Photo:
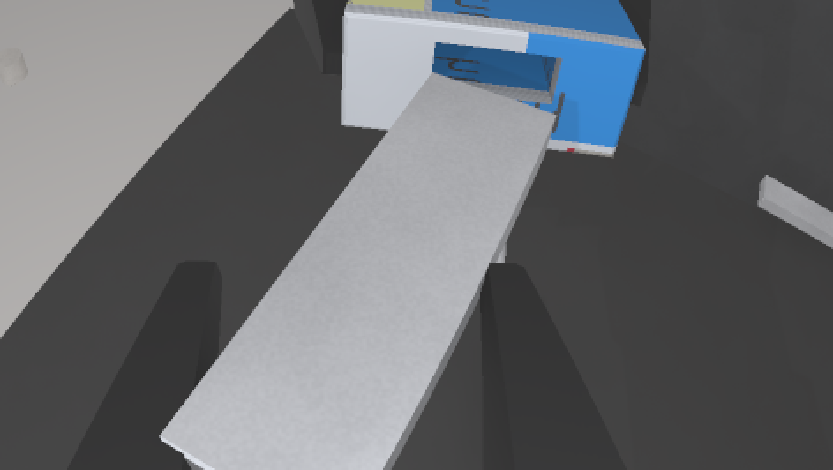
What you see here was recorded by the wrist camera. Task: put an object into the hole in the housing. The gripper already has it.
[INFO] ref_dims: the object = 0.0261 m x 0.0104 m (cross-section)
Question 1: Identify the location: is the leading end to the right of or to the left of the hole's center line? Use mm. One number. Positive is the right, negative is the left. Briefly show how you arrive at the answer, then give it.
Leading end at [490, 111], hole at [495, 73]
Gap along the axis ≈ 12.2 mm
Pushed straight in, it lands at [488, 81]
Its miss has a component of 8.2 px to the left
Scale that way ≈ 4.6 px/mm
Offset = 8.2 / 4.6 = 1.8 mm
So: -1.8
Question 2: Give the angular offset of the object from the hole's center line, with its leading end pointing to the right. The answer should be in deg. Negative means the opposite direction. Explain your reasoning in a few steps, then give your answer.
Leading end at [490, 111]
50 mm back along its center line: [380, 296]
If it were straight, that would be at [498, 302]
The difference has a component of 120.5 px to the left
At about 6.8 px/mm, that's 120.5 / 6.8 = 17.7 mm
Its rear end leans asin(17.7 / 50) = 21° that way, so its leading end points to the right
So: 21
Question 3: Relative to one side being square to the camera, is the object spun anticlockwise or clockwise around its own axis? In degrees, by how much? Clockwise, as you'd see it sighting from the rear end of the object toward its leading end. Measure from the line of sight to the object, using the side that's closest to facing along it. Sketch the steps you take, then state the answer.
Across its leading end, its midline runs from [433, 92] to [548, 132]
Square to the camera, that would run from [436, 80] to [543, 143]
So it's rolled about 14° anticlockwise
So: Anticlockwise, 14 degrees
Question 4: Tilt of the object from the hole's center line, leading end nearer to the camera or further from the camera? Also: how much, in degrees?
Nearer, 2 degrees
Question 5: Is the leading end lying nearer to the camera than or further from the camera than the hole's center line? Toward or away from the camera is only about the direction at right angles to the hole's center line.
Further
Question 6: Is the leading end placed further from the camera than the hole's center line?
Yes
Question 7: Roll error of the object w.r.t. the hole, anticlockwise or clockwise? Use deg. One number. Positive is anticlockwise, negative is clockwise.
-1
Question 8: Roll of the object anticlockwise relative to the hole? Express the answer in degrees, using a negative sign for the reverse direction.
-1
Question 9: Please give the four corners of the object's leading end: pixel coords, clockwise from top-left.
[435, 73], [553, 114], [543, 150], [431, 109]
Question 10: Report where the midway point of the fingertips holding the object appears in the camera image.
[351, 271]
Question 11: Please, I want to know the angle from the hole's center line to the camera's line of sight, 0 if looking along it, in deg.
29 degrees
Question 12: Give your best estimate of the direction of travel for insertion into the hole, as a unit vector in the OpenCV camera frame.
[0.16, -0.64, 0.75]
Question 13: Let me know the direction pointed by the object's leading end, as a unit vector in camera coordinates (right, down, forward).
[0.49, -0.64, 0.59]
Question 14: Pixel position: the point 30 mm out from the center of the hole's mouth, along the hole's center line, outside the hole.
[503, 156]
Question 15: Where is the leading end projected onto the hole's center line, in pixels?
[498, 103]
